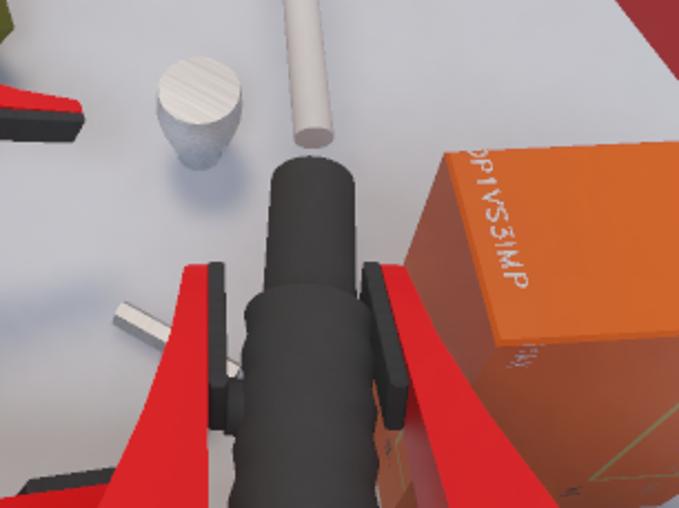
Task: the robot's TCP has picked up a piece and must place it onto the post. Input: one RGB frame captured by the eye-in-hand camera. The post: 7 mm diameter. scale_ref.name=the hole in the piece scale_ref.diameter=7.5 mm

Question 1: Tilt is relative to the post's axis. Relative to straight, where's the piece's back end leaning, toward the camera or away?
It's leaning toward the camera.
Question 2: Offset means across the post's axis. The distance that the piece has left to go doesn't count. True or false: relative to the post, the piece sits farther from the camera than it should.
False
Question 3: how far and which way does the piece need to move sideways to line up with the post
0.8 mm right
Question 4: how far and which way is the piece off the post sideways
0.8 mm left
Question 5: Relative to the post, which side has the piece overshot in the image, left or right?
Left
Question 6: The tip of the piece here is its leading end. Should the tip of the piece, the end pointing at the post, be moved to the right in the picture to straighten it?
No
